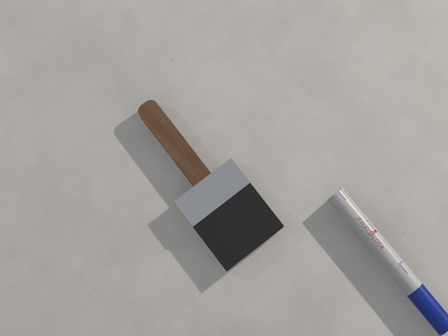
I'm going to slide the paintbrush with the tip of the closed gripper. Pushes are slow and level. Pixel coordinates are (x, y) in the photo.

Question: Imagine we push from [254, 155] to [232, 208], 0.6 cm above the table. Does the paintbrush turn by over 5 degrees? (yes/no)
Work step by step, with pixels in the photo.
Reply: In the photo, it goes mostly down.
The center of mass is at [210, 190].
The push's line passes right of the center of mass.
Pushing down, right of the center of mass, turns it clockwise.
Answer: yes
